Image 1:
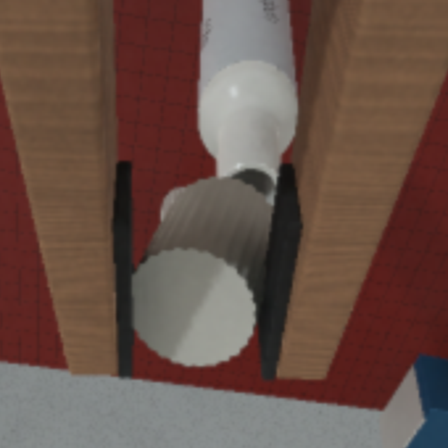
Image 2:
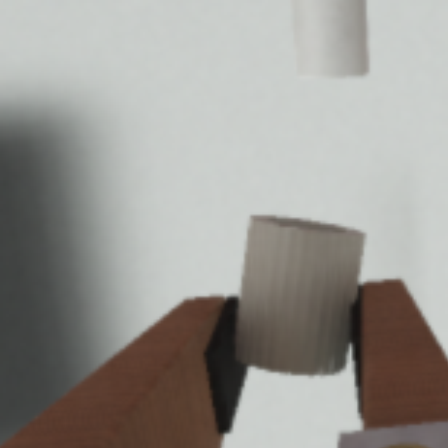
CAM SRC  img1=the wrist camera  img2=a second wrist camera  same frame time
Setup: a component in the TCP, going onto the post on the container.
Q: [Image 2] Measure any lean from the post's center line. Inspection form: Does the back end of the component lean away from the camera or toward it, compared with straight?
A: The back end leans 6.7° toward the camera.
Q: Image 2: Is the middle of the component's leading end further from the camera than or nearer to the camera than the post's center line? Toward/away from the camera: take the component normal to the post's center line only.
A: Nearer
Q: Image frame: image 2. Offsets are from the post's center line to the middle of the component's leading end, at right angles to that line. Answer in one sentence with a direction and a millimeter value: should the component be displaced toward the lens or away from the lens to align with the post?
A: It should be displaced 6.1 mm away from the lens.
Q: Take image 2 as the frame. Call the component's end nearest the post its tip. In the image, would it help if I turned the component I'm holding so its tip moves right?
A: No
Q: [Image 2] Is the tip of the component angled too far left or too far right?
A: Too far right
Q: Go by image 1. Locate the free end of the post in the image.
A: [249, 193]
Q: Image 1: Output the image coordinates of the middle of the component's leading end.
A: [222, 235]
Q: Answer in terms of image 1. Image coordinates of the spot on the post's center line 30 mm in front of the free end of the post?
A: [252, 306]
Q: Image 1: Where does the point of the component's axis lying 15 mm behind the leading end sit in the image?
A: [200, 285]
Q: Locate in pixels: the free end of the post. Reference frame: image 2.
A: [333, 76]
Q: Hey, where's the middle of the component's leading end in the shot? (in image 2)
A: [308, 225]
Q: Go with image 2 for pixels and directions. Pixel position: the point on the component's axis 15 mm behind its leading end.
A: [295, 319]
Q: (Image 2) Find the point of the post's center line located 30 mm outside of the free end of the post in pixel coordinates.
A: [345, 265]
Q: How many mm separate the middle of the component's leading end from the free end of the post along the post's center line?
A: 21.6 mm
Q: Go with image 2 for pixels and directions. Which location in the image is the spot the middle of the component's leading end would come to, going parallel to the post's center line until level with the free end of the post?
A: [297, 79]
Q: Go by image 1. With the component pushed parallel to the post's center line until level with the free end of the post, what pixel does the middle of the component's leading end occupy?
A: [222, 157]
